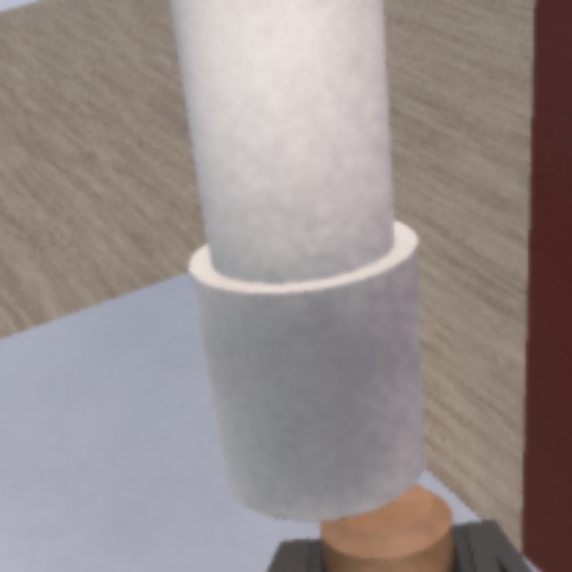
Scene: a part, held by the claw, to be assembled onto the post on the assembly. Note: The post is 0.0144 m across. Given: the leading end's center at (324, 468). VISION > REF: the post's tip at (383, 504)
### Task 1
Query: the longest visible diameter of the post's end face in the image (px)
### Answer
97 px

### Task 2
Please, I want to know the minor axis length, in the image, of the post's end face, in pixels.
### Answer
51 px

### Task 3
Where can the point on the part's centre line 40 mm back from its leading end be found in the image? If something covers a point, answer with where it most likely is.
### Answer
(282, 54)

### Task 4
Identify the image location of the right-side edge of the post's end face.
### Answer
(432, 498)

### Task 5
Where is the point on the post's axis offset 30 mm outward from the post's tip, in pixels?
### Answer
(357, 221)

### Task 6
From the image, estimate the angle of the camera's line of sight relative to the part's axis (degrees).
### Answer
61 degrees

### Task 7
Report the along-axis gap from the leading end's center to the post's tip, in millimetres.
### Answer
3.8 mm

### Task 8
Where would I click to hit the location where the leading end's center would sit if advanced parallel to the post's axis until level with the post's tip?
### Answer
(328, 498)

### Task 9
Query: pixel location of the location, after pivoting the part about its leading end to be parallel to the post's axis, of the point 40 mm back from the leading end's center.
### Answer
(270, 56)

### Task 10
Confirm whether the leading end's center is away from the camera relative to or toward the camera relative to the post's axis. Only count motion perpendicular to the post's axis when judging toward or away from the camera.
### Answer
away

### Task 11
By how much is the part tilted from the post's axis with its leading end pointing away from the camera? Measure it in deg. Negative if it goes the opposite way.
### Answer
-1

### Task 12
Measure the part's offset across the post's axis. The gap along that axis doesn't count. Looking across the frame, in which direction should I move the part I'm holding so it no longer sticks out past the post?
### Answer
To the right.
